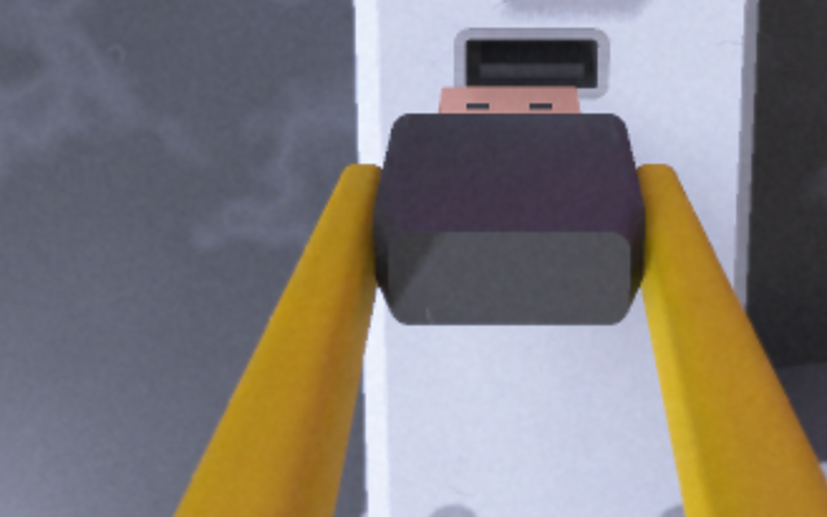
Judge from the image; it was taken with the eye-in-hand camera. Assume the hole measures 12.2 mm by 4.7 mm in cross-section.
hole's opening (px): [531, 64]
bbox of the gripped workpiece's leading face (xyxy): [440, 86, 577, 134]
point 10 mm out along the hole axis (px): [533, 97]
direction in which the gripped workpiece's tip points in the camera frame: [0.00, -0.25, 0.97]
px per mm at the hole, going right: 10.9
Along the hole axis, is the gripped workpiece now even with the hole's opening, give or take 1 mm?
no
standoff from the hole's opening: 6.8 mm
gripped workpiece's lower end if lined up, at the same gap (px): [532, 86]
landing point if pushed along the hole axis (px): [509, 87]
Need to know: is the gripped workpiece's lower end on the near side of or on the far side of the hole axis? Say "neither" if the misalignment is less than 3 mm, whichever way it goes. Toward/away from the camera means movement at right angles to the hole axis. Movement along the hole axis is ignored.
neither
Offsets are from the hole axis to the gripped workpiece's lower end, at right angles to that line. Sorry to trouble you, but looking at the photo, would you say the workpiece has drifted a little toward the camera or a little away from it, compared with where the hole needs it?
away
